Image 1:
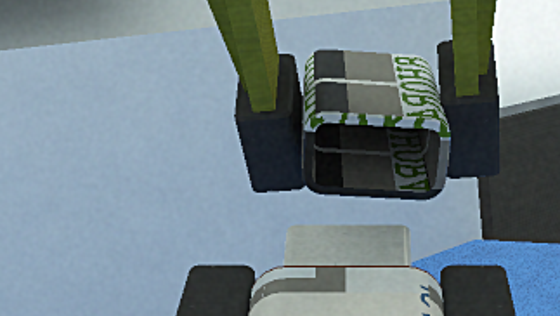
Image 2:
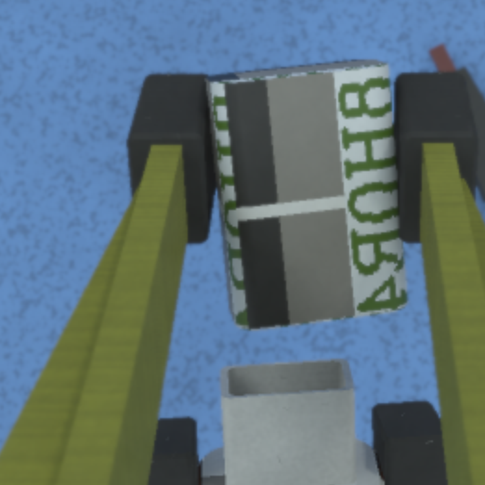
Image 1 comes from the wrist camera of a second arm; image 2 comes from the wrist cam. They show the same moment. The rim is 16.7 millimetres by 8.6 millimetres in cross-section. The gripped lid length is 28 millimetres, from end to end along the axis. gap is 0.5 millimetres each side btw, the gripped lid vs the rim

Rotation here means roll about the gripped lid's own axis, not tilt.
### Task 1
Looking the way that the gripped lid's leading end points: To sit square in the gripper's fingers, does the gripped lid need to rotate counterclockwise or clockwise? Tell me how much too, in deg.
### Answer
10 degrees clockwise
